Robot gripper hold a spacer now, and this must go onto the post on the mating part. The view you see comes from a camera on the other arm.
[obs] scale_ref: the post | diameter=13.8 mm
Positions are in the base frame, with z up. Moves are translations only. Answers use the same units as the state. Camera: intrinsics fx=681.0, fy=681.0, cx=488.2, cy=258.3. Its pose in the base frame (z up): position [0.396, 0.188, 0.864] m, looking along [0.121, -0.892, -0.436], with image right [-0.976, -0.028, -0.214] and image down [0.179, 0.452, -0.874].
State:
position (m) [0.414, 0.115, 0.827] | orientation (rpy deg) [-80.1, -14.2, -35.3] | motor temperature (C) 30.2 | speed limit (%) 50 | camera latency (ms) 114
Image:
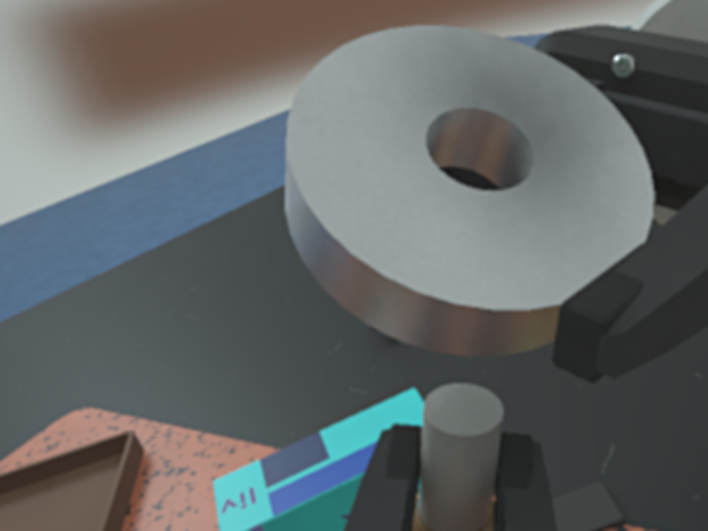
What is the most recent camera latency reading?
114 ms
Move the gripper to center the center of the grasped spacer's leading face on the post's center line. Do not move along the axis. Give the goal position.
[0.411, 0.115, 0.826]
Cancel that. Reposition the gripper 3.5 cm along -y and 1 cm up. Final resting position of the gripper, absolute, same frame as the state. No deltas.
[0.414, 0.080, 0.837]
